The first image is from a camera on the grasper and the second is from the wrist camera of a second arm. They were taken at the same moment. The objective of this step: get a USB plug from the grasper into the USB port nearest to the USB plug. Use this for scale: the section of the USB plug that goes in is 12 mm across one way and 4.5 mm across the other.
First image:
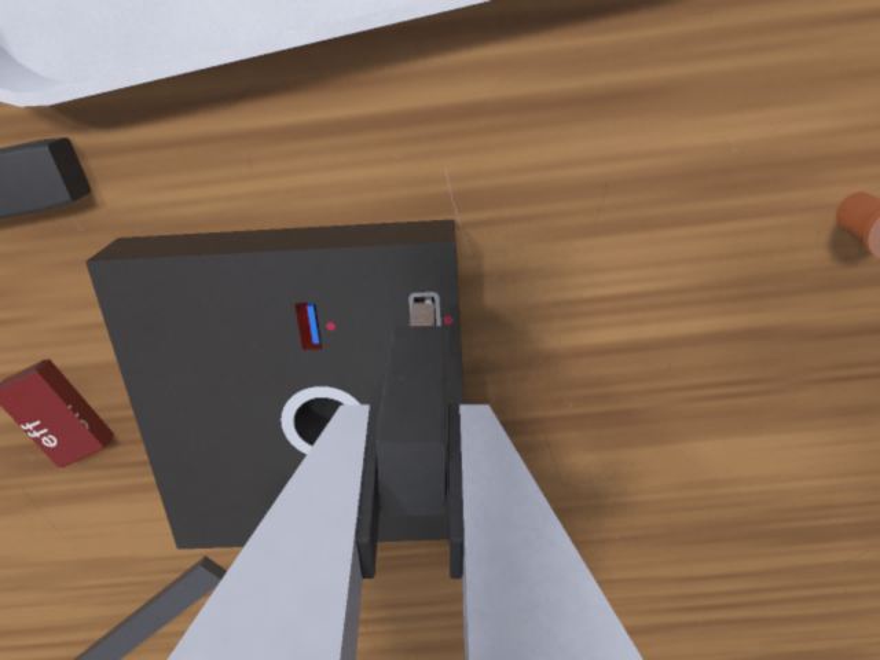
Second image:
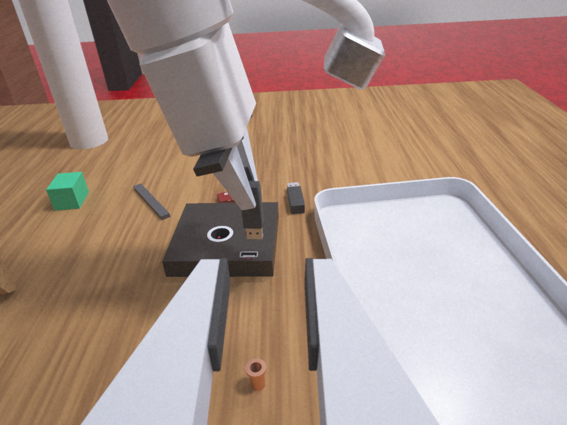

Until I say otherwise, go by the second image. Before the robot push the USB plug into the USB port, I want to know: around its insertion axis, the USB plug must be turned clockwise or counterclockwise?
Counterclockwise
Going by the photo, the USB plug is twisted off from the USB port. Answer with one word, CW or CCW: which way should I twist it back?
CCW
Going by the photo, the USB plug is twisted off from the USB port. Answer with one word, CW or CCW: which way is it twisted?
CW
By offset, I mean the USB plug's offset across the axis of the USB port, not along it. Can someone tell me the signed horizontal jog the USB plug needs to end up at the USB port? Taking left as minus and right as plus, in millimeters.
-6.2 mm
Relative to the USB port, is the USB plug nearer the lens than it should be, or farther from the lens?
Nearer
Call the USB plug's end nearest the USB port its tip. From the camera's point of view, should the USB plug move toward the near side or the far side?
Toward the far side.
